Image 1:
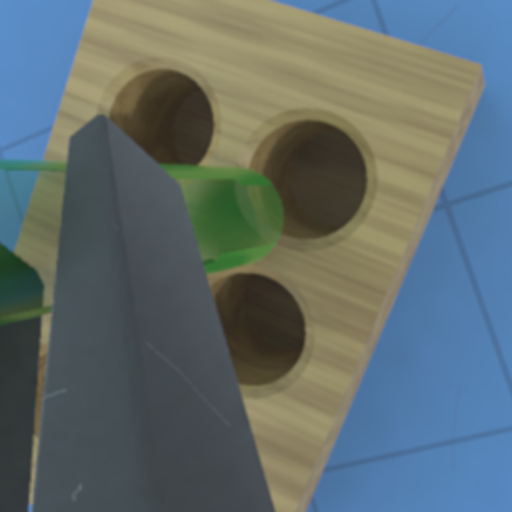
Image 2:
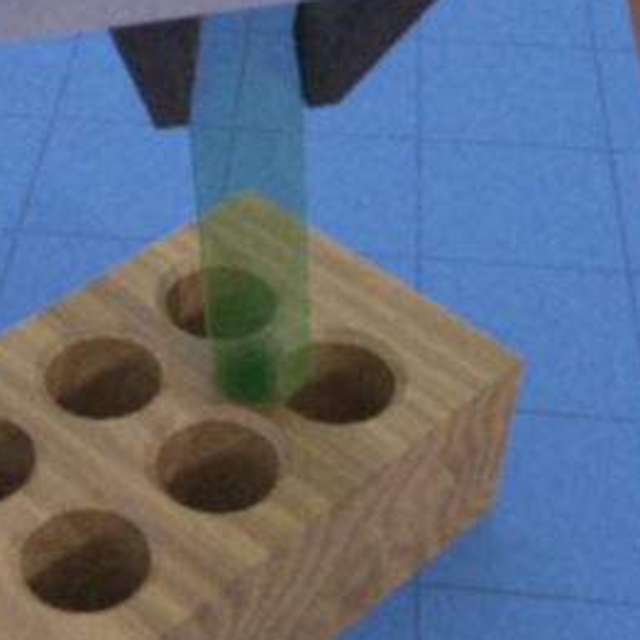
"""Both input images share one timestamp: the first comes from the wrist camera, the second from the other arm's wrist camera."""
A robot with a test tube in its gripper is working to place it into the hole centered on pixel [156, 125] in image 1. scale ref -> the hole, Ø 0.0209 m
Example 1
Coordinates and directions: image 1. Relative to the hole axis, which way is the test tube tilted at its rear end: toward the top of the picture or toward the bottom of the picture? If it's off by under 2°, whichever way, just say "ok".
ok

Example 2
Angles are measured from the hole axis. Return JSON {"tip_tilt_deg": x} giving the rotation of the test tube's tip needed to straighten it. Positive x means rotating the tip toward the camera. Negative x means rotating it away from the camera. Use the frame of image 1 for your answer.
{"tip_tilt_deg": -5}

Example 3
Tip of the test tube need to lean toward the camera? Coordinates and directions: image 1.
No

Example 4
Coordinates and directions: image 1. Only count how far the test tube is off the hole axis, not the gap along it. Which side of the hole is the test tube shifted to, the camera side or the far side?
The camera side, 15.5 mm.

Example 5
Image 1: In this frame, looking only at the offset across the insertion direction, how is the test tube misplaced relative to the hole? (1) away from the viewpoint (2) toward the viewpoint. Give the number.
2

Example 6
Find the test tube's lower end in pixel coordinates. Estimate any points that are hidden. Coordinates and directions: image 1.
(237, 216)

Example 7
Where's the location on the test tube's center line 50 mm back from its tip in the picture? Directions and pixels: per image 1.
(99, 230)

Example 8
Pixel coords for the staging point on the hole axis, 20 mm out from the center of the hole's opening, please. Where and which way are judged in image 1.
(113, 120)

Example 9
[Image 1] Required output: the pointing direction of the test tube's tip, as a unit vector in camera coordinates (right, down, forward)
[0.47, -0.07, 0.88]

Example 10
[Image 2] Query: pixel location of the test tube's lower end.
(261, 373)

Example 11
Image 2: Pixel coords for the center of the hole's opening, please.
(220, 295)

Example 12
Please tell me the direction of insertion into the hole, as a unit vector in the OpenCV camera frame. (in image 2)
[0.03, 0.72, 0.69]

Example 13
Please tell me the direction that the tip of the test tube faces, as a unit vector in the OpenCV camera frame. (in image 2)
[0.10, 0.76, 0.65]

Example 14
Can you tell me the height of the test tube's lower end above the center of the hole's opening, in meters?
0.0008 m

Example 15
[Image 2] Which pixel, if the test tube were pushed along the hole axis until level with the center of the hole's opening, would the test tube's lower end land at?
(261, 377)

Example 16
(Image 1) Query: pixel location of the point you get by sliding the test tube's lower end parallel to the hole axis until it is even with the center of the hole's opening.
(238, 216)
